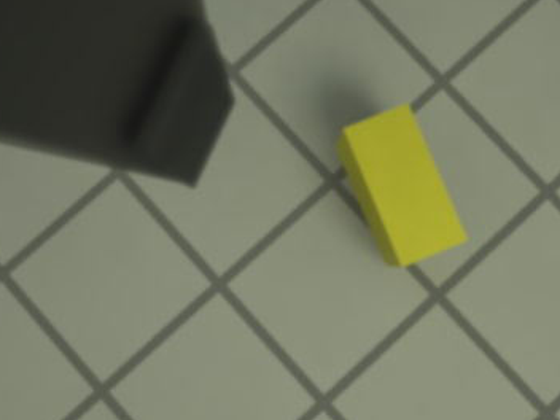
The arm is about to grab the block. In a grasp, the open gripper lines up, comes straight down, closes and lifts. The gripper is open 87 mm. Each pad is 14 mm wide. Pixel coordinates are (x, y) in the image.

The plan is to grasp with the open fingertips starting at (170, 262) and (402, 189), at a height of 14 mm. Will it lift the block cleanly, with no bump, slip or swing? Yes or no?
No
